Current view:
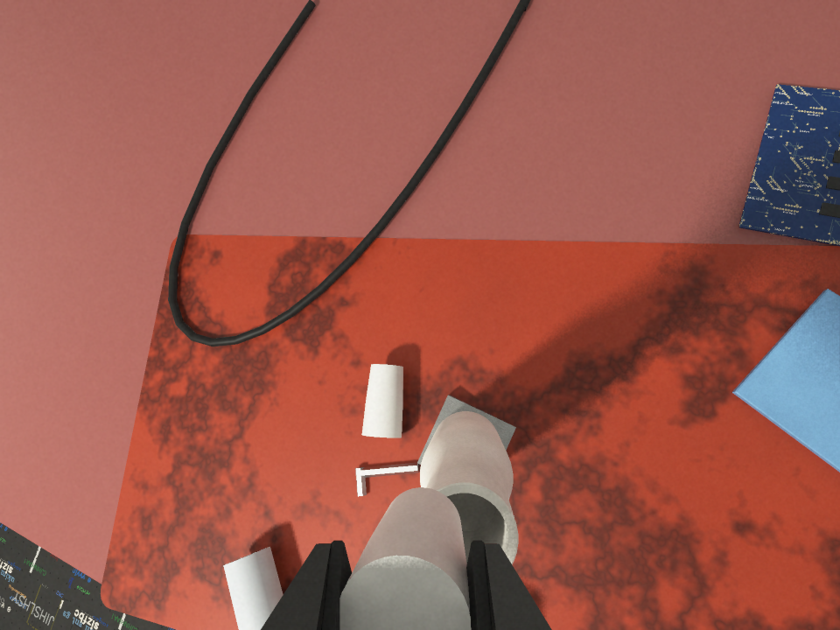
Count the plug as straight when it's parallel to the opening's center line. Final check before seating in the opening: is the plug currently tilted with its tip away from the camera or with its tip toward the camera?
It is tilted with its tip 5° toward the camera.
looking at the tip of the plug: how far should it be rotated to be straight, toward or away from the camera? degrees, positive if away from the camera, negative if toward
+5°
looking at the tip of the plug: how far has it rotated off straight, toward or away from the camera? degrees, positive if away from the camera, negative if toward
-5°
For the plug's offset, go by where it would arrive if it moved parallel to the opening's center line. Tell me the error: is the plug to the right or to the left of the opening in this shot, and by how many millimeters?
To the left, 10.6 millimeters
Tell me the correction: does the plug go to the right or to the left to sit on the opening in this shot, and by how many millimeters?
To the right, 10.6 millimeters
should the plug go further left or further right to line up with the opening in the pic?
further right
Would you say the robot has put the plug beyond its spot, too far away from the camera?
No
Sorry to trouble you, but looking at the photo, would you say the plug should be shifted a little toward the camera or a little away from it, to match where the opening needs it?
away
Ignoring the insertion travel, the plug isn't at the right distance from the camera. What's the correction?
Move it farther from the camera.
